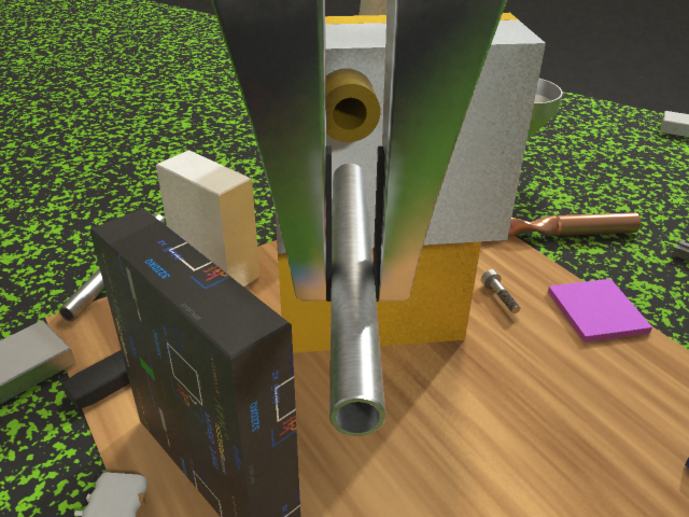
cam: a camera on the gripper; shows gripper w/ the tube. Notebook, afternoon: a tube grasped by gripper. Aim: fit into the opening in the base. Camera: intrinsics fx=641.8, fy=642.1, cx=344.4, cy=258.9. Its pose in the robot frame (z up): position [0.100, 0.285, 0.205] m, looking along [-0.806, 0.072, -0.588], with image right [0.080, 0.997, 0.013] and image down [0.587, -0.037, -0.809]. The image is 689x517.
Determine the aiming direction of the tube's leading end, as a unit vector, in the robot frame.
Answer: [-1.00, 0.07, -0.06]

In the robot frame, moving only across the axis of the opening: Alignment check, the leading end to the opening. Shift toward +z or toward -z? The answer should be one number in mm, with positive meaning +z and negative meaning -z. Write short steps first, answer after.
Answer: Move to the right ≈ 5.1 mm, along [-0.04, 0.96, 0.27]
Move further from the camera ≈ -6.9 mm, along [-0.01, 0.27, -0.96]
z: 5.1 × 0.27 + -6.9 × -0.96 = 8.0 mm
=> +8.0

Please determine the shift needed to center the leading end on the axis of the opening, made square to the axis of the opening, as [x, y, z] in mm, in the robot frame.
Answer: [-0.1, 3.1, 8.0]

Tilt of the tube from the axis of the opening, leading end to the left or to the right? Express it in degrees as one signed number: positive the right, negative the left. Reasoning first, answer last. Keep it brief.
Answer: Leading end at (349, 178)
50 mm back along its center line: (353, 284)
If it were straight, that would be at (379, 296)
The difference has a component of 22.1 px to the left
At about 4.91 px/mm, that's 22.1 / 4.91 = 4.5 mm
Its tail end leans asin(4.5 / 50) = 5° that way, so its leading end points to the right
=> +5

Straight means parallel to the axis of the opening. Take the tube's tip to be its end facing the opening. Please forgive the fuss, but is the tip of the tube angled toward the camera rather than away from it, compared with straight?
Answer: No

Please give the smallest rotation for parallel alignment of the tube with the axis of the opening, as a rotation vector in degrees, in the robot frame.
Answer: [0, 4, 6]

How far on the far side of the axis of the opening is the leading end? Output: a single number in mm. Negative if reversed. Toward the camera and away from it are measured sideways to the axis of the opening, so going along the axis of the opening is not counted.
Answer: +6.9

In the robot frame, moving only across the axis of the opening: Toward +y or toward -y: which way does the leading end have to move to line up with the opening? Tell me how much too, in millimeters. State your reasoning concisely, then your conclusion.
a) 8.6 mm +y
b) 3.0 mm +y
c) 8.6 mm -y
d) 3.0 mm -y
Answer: Move to the right ≈ 5.1 mm, along [-0.04, 0.96, 0.27]
Move further from the camera ≈ -6.9 mm, along [-0.01, 0.27, -0.96]
y: 5.1 × 0.96 + -6.9 × 0.27 = 3.0 mm
=> b
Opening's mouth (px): (349, 114)
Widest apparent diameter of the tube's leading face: 33 px
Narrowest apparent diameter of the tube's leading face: 30 px
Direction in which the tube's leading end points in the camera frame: [-0.01, -0.53, 0.84]
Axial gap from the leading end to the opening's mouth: 23.7 mm
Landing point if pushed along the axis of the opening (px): (339, 139)
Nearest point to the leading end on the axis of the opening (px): (361, 150)
